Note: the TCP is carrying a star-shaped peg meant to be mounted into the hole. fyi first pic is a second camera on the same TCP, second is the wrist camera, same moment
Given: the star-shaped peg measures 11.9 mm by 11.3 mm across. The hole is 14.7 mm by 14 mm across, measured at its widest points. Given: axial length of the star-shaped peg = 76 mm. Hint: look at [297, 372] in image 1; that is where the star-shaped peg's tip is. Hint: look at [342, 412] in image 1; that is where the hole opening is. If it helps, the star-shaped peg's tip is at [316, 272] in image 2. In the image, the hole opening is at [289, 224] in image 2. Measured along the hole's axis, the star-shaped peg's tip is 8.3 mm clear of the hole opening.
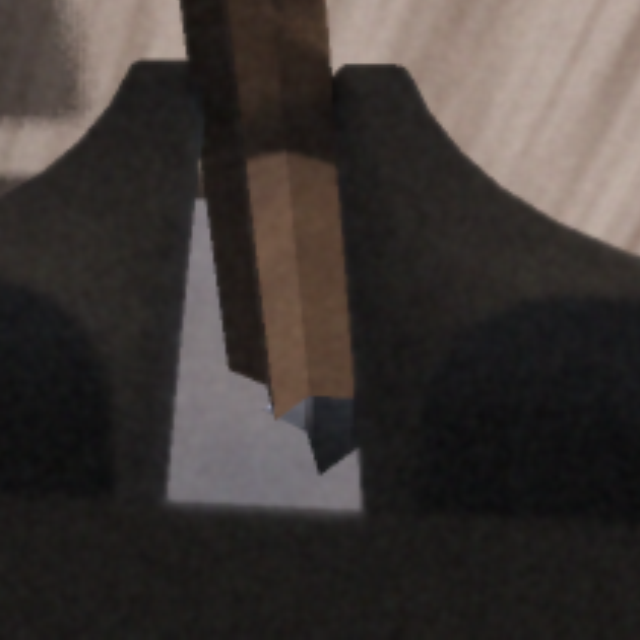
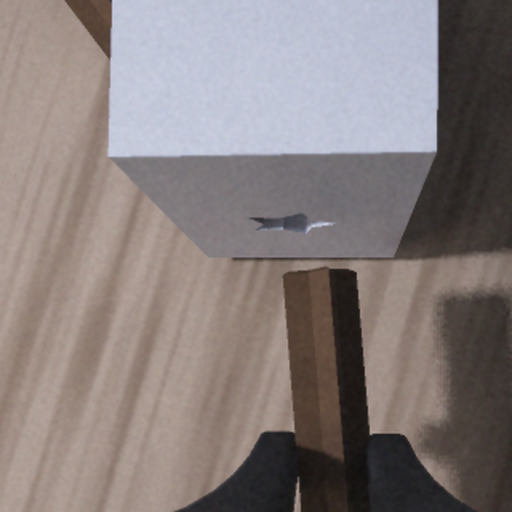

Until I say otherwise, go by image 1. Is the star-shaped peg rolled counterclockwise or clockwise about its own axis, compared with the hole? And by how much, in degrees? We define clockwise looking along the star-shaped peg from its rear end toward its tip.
0°
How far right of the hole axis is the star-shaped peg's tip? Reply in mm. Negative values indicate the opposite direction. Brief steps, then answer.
Tip at [297, 372], hole at [342, 412]
Gap along the axis ≈ 8.3 mm
Pushed straight in, it lands at [295, 435]
Its miss has a component of 45.5 px left
Scale that way ≈ 10.74 px/mm
Offset = 45.5 / 10.74 = 4.2 mm
Answer: -4.2
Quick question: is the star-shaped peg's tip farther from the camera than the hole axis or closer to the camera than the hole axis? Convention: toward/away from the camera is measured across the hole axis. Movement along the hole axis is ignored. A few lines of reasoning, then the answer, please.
Image 1: tip at [297, 372], hole at [342, 412]
Image 2: tip at [316, 272], hole at [289, 224]
Let g be the gap along the axis, d the offset away from image 1's camera, and s the offset to the right in image 1
s ≈ -4.2 mm
In image 1 it looks 3.0 mm out along the axis: 0.66 g + 0.75 d + 0.02 s = 3.0
In image 2 it looks 7.3 mm out along the axis: 0.98 g + 0.22 d = 7.3
Solving: g = 8.1 mm, d = -3.0 mm
Answer: Closer
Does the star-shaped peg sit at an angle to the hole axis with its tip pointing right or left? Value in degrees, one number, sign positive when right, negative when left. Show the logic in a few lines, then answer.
Tip at [297, 372]
30 mm back along its center line: [270, 103]
If it were straight, that would be at [304, 104]
The difference has a component of 34.6 px left
At about 12.51 px/mm, that's 34.6 / 12.51 = 2.8 mm
Its rear end leans asin(2.8 / 30) = 5° that way, so its tip points right
Answer: +5
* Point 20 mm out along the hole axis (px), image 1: [350, 252]
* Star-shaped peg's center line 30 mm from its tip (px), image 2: [331, 464]
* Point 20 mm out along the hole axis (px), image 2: [287, 347]
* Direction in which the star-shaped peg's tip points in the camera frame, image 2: [-0.08, -1.00, 0.05]
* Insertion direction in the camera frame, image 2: [0.02, -1.00, 0.05]
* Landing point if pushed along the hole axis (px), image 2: [316, 219]
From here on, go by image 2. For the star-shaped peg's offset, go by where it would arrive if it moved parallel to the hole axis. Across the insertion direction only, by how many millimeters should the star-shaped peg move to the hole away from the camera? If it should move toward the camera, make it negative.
+3.2 mm
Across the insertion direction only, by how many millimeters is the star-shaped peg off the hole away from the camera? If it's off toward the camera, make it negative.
-3.2 mm
